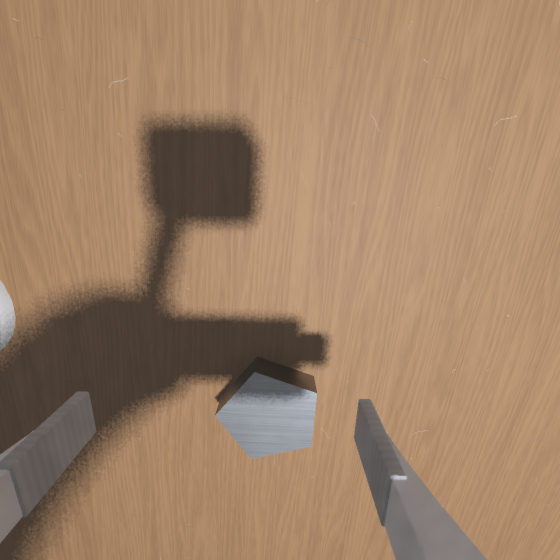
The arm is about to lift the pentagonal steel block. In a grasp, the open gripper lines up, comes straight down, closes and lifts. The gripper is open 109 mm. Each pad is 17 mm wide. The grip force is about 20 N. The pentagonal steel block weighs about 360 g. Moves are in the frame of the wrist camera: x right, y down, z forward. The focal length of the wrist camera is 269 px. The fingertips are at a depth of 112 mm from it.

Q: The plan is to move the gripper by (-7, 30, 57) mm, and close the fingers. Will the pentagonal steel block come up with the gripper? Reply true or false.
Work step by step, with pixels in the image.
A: Open fingertips: (145, 415) and (319, 419)
Their height above the table: 13 mm
Way in: clear.
The fingers overlap it by 4 mm from their tips.
Width at the pads: 60 mm
Once gripped, the pads press on it head-on.
Weight: about 360 g
Center of mass: (270, 408), 3 mm horizontally from the middle of where it's gripped
The pads can hold that.
Answer: true

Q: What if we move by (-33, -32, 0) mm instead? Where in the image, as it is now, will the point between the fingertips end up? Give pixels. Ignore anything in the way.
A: (146, 338)

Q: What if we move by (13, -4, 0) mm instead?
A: (255, 405)

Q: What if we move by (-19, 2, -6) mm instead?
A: (173, 426)

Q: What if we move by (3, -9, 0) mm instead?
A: (233, 393)

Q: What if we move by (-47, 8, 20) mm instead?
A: (136, 411)

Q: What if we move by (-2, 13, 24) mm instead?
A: (231, 416)
